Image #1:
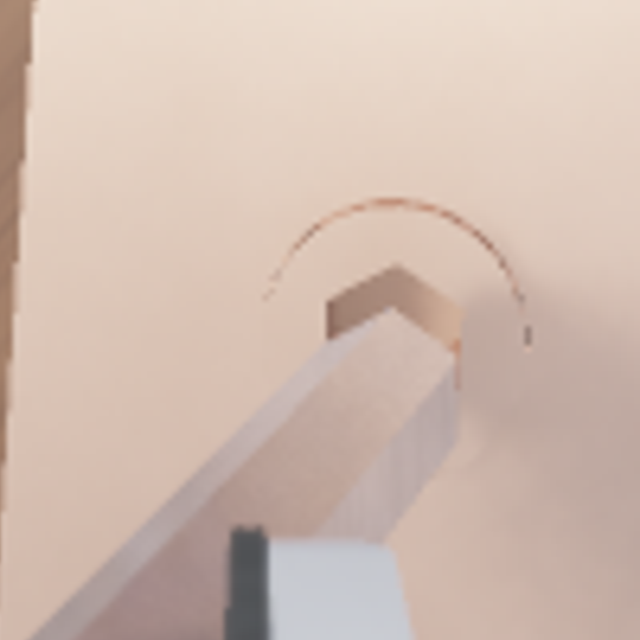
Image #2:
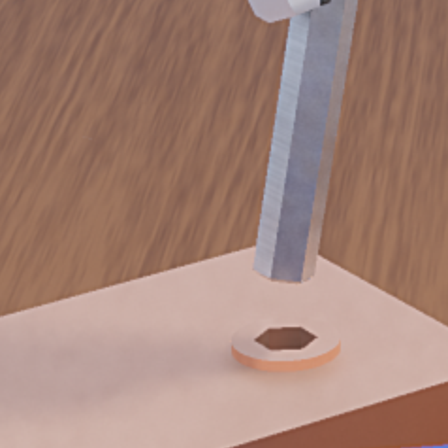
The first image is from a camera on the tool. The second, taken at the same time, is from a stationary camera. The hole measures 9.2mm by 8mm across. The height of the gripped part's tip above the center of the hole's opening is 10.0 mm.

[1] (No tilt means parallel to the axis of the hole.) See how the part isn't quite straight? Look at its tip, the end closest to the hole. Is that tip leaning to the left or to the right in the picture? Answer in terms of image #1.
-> Right
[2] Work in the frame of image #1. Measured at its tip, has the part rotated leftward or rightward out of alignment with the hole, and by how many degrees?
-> Rightward, 12°
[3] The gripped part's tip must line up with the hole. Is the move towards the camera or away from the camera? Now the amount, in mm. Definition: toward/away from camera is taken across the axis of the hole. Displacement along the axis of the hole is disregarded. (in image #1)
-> away, 0.5 mm
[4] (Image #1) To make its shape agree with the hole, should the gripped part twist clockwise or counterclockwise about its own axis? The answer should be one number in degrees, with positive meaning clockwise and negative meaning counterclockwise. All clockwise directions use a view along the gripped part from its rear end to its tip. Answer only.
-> 2
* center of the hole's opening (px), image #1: (393, 344)
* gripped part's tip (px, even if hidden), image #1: (393, 389)
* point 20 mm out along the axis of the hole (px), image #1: (376, 460)
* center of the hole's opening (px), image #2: (285, 338)
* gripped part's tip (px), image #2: (282, 276)
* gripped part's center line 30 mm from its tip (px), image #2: (314, 69)
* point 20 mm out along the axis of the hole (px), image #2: (281, 208)
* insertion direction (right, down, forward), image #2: [0.08, 0.90, 0.42]
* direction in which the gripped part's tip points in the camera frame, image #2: [-0.11, 0.94, 0.33]
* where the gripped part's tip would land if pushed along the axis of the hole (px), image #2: (285, 340)
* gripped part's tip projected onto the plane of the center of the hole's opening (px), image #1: (400, 336)
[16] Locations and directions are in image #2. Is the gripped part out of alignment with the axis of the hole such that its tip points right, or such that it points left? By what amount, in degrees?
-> left, 10°
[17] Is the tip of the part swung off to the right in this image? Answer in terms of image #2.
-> No.
